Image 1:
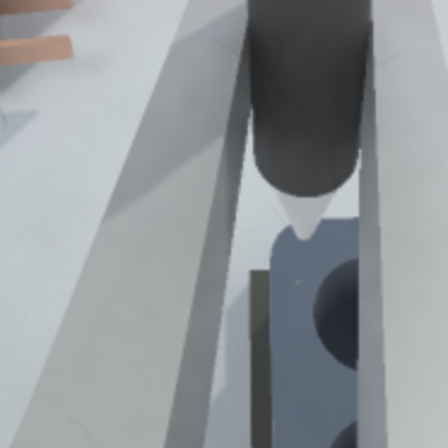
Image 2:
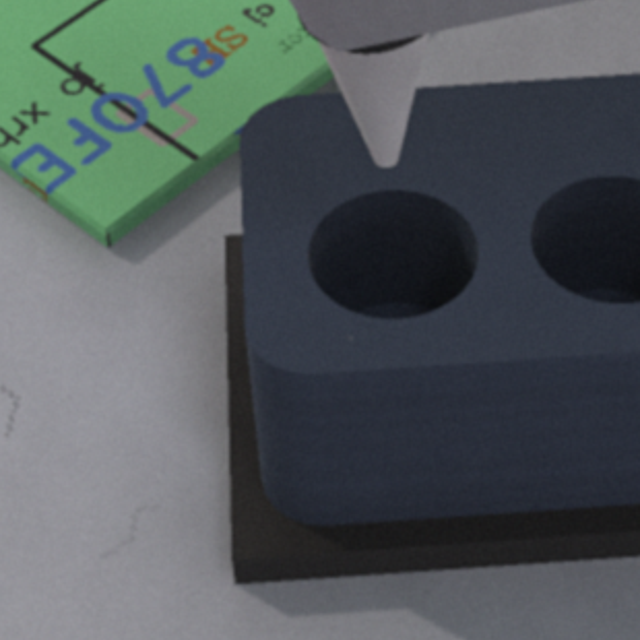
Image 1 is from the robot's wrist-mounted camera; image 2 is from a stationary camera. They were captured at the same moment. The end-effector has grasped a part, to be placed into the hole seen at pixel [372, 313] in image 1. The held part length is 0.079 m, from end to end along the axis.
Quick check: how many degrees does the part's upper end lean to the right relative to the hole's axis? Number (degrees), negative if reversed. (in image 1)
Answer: -1
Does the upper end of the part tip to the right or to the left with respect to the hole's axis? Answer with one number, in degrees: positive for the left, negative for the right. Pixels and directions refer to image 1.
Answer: 1
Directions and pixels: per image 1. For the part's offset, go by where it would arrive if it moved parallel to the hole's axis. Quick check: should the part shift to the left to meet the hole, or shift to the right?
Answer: It should shift to the right.
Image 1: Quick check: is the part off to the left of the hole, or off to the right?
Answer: It's off to the left.
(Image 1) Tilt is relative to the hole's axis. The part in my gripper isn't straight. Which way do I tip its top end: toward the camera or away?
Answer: Toward the camera.
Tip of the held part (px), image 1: [304, 232]
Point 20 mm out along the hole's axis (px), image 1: [382, 253]
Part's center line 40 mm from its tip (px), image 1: [308, 42]
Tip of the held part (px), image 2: [386, 159]
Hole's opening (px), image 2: [393, 252]
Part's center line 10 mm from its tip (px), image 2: [378, 80]
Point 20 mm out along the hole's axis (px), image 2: [388, 114]
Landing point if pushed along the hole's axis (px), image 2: [392, 334]
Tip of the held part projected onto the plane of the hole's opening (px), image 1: [300, 309]
